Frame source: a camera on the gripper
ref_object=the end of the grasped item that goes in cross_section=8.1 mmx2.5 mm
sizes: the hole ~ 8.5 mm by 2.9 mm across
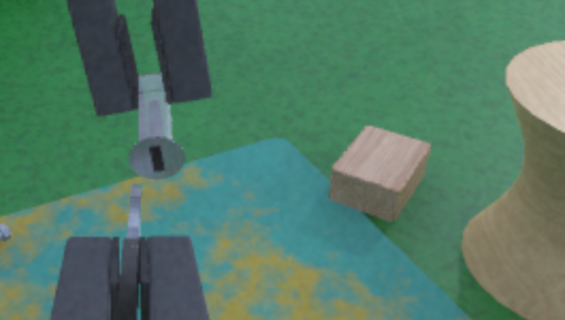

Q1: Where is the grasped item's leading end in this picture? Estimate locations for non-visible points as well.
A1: (136, 187)
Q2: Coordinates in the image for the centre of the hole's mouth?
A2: (157, 158)
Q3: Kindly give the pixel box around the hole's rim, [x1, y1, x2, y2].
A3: [148, 145, 165, 172]
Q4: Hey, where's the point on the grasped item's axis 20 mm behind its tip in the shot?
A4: (132, 253)
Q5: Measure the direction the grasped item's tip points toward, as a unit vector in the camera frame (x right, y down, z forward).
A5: [0.03, -0.73, 0.68]
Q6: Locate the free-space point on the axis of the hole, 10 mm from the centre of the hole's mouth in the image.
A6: (157, 186)
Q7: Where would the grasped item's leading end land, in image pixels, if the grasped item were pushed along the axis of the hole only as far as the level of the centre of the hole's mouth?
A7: (136, 181)
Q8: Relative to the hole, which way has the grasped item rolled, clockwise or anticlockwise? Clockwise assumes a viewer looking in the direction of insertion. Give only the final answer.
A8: clockwise
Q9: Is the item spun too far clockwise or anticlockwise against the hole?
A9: clockwise
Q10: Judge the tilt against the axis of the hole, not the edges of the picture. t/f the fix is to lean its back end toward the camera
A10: true
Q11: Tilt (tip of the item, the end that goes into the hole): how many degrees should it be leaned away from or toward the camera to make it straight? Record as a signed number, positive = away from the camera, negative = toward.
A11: 7°
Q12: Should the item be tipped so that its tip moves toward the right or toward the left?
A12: Its tip should move toward the left.
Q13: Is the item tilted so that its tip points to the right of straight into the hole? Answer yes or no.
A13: yes
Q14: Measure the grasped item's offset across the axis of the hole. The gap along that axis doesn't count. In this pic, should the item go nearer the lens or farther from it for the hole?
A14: Nearer
